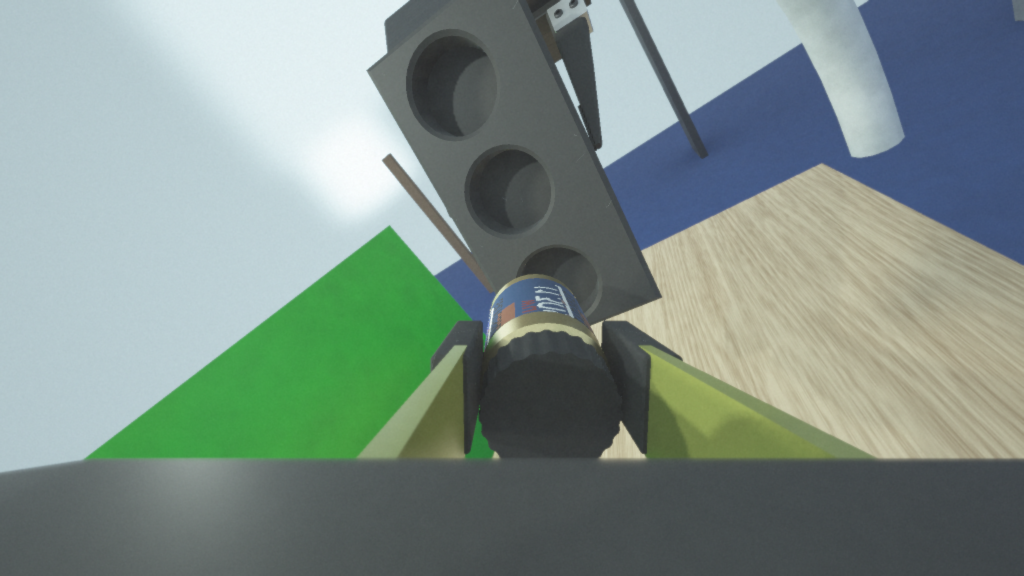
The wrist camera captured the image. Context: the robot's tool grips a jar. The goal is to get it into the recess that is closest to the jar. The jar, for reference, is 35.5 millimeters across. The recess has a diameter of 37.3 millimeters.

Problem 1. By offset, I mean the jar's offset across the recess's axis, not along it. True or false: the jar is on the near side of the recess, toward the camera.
False

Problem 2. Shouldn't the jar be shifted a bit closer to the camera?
Yes

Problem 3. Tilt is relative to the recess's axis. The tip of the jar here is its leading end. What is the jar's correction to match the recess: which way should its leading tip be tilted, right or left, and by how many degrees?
Right, 10.1 degrees

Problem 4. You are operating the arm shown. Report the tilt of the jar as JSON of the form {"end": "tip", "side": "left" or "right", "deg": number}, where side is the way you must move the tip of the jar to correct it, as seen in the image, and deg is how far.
{"end": "tip", "side": "right", "deg": 10.1}

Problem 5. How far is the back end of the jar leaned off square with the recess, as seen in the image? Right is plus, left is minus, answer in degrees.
10.1°

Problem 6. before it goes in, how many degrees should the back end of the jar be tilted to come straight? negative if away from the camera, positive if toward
-5.8°

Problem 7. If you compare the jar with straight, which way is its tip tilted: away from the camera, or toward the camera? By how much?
Away from the camera, 5.8 degrees

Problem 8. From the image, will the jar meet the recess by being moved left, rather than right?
No
